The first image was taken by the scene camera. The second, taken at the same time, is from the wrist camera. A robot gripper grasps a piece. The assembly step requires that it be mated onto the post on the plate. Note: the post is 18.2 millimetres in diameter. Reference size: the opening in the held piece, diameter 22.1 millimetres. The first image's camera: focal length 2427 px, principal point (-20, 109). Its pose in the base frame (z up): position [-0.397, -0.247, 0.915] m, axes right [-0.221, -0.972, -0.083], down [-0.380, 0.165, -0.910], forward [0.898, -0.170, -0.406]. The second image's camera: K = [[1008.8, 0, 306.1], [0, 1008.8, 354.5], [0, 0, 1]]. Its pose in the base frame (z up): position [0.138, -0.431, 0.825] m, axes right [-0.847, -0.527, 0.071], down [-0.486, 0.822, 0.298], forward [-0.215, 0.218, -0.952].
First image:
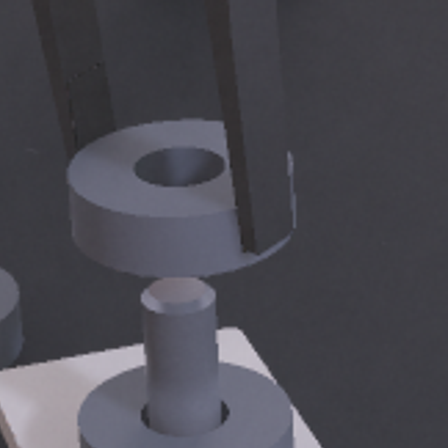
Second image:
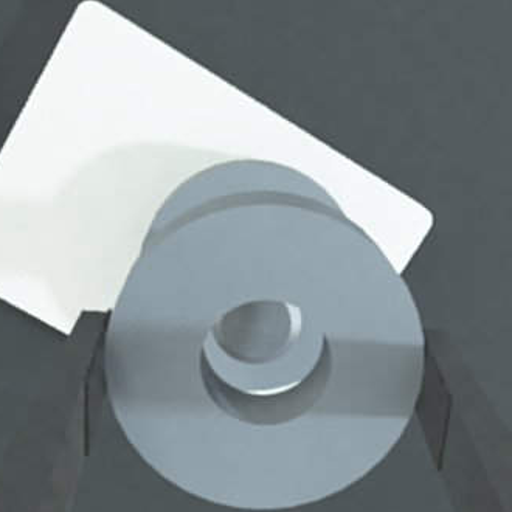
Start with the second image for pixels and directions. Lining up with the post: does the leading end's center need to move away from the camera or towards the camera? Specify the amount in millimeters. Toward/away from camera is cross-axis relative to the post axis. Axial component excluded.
away, 2 mm
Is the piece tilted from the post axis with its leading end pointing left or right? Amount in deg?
0°
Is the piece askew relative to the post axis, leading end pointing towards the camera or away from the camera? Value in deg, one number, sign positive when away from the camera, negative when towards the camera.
0
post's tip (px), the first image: (177, 289)
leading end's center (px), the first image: (182, 226)
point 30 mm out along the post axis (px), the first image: (171, 179)
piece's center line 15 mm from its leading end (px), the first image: (179, 170)
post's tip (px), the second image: (256, 323)
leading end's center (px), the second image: (263, 337)
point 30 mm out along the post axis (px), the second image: (260, 371)
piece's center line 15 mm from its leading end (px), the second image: (265, 362)
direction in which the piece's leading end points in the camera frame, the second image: [-0.07, -0.30, 0.95]
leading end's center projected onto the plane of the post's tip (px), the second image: (260, 313)
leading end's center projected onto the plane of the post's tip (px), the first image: (186, 286)
